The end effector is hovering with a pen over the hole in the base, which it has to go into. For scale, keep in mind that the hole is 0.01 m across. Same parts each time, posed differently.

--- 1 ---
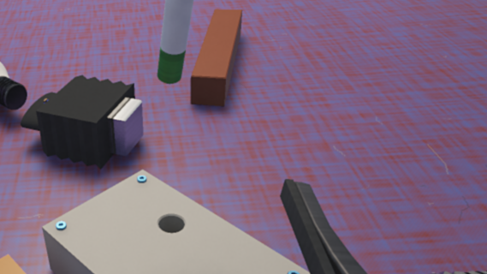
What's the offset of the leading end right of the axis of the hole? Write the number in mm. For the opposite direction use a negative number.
0

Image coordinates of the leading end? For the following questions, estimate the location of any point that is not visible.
x=169, y=78

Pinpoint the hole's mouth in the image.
x=171, y=223

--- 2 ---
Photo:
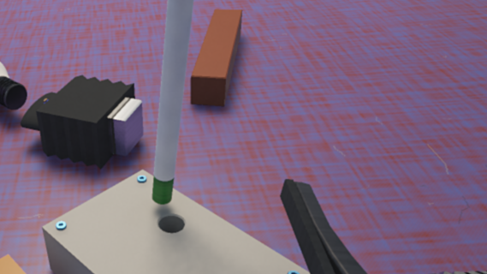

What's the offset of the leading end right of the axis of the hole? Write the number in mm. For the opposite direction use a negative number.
-4

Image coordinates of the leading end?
x=161, y=199

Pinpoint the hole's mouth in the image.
x=171, y=223

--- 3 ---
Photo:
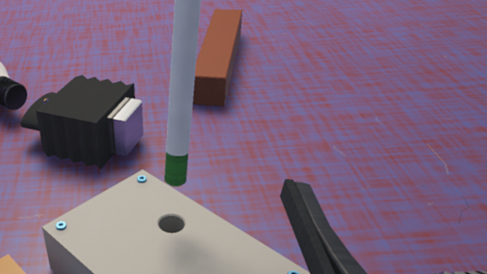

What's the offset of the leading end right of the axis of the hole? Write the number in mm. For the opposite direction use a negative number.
1

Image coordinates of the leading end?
x=175, y=182

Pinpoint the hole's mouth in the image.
x=171, y=223

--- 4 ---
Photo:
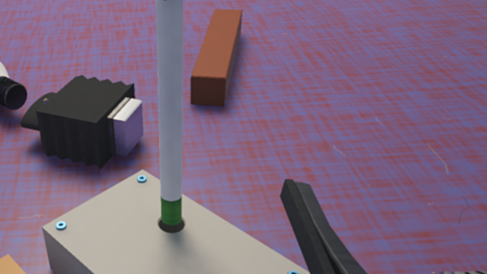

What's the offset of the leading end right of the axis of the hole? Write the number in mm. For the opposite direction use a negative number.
0

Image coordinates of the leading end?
x=171, y=220

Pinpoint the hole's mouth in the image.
x=171, y=223

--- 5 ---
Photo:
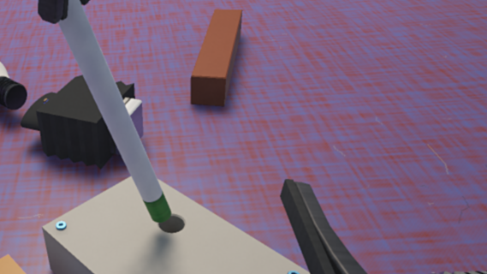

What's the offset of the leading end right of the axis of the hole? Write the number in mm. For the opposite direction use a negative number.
-4

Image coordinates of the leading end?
x=162, y=216

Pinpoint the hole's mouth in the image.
x=171, y=223

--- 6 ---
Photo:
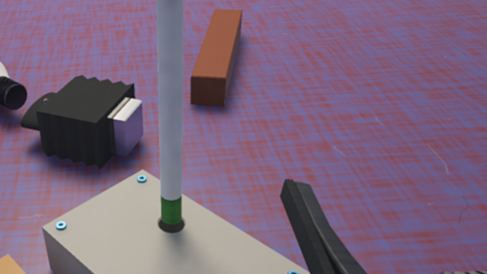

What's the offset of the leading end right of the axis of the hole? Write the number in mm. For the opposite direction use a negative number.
0

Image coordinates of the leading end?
x=171, y=219

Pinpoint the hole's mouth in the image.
x=171, y=223
